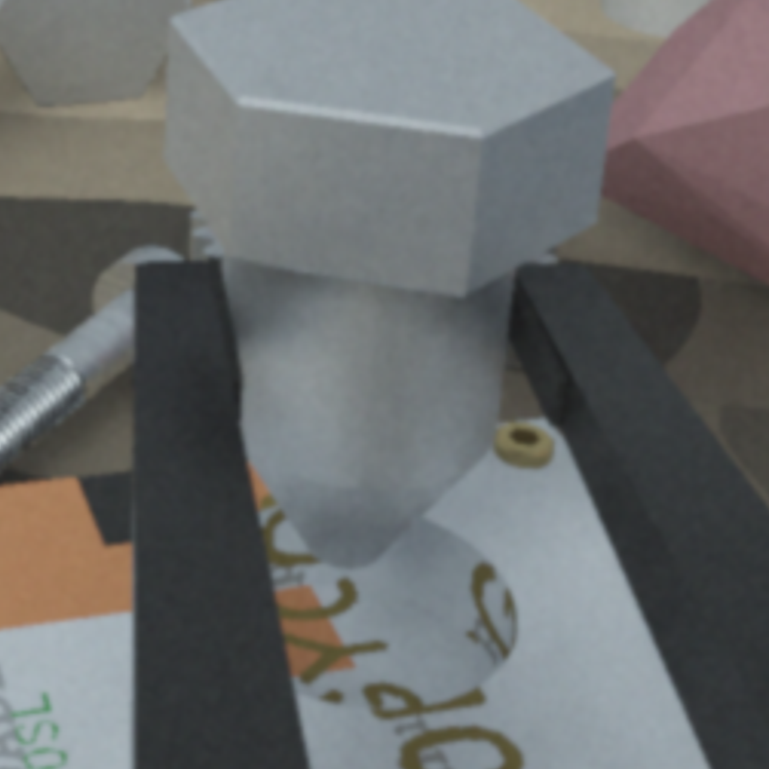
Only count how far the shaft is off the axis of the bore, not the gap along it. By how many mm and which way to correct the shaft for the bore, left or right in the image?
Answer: 1.5 mm right
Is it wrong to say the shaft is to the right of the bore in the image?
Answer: Yes
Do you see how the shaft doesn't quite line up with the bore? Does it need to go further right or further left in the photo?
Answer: It needs to go further right.
